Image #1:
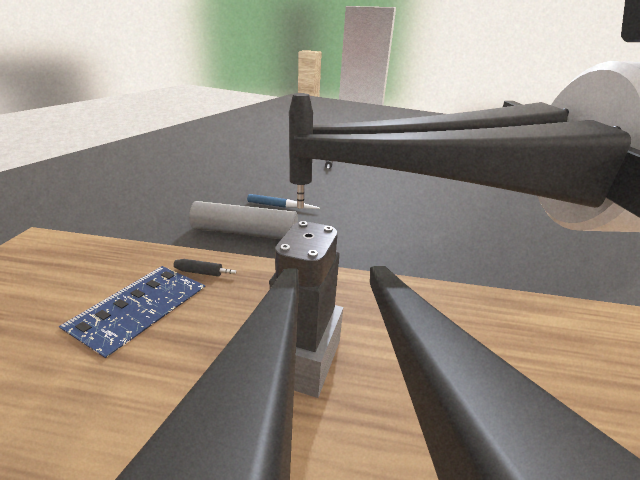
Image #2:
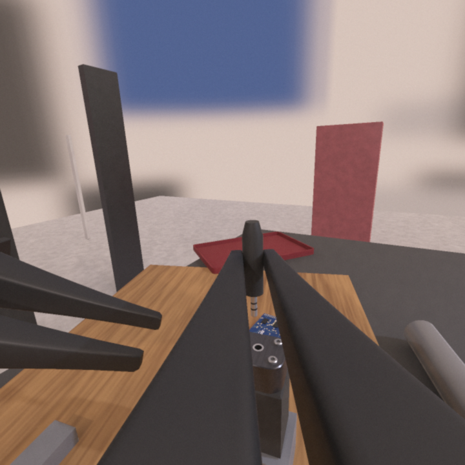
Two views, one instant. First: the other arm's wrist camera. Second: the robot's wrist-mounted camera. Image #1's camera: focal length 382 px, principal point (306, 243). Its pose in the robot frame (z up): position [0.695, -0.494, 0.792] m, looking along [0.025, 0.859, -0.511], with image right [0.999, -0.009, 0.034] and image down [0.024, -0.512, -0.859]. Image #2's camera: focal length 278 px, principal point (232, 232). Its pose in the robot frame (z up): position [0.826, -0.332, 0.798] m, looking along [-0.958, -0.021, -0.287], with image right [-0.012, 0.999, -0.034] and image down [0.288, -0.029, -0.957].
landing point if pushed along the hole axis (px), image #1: (299, 237)
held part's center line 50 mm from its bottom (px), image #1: (301, 99)
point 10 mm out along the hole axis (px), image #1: (309, 218)
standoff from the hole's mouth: 16 mm
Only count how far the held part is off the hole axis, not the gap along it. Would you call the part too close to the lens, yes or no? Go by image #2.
No
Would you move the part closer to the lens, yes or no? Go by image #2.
Yes
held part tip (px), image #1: (300, 207)
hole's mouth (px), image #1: (308, 235)
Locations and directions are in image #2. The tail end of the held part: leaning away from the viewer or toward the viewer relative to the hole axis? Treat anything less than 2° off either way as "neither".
neither
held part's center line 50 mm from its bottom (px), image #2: (252, 225)
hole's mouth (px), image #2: (258, 347)
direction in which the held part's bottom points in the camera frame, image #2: [0.04, 0.96, 0.27]
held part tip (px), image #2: (254, 315)
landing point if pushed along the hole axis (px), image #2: (254, 341)
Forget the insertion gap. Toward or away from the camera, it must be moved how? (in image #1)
Away from the camera
